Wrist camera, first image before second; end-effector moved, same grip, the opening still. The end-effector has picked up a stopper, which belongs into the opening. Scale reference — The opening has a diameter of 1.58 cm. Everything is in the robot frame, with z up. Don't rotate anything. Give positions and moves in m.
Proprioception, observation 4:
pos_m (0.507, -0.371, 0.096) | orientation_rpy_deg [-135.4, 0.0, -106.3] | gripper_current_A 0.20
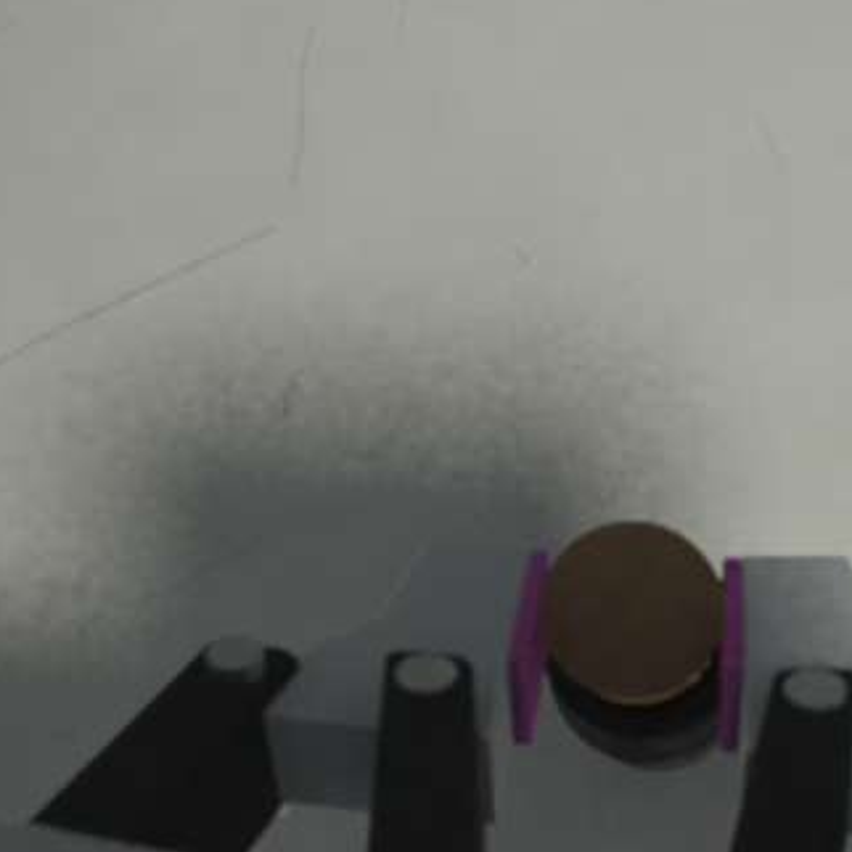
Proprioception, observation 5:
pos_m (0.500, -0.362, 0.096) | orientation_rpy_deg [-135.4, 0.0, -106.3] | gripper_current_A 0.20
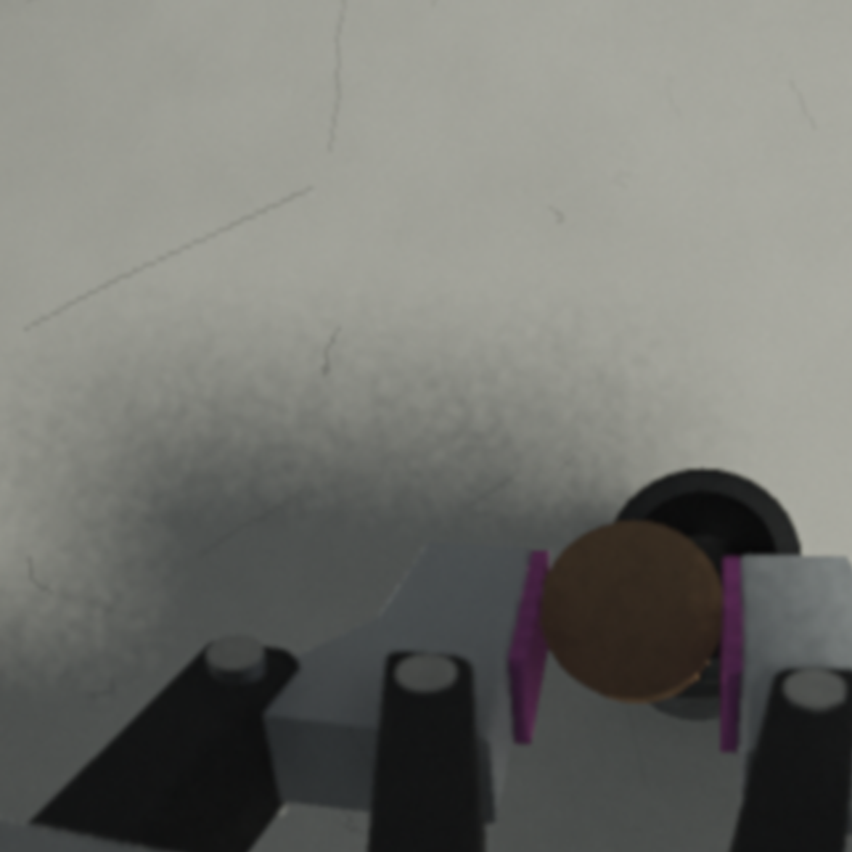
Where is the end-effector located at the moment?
(0.500, -0.362, 0.096)

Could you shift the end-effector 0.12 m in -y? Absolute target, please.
(0.500, -0.482, 0.096)

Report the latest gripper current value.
0.20 A
